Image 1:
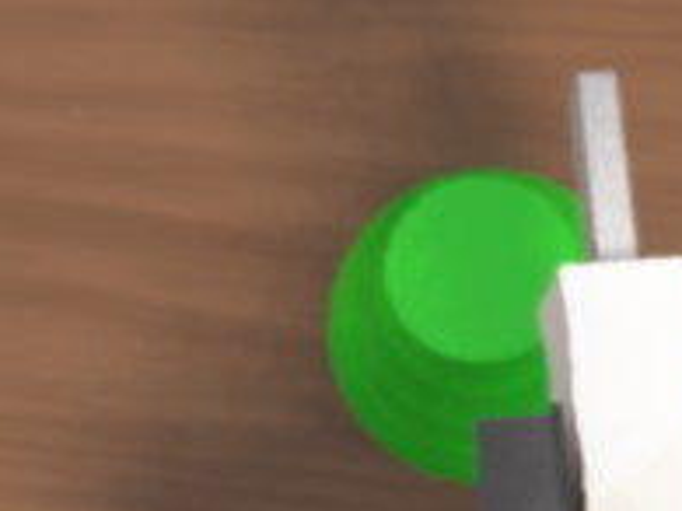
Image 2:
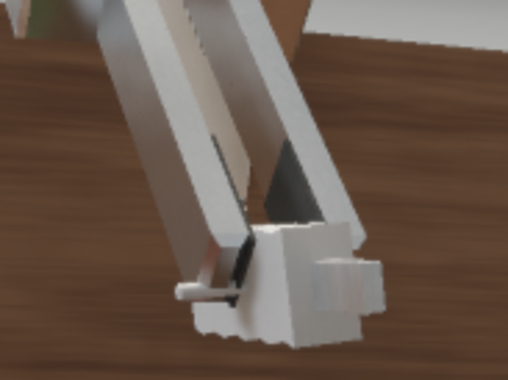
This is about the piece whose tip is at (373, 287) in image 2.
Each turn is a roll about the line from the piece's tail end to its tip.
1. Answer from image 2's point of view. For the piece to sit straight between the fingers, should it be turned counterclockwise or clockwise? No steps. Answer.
clockwise
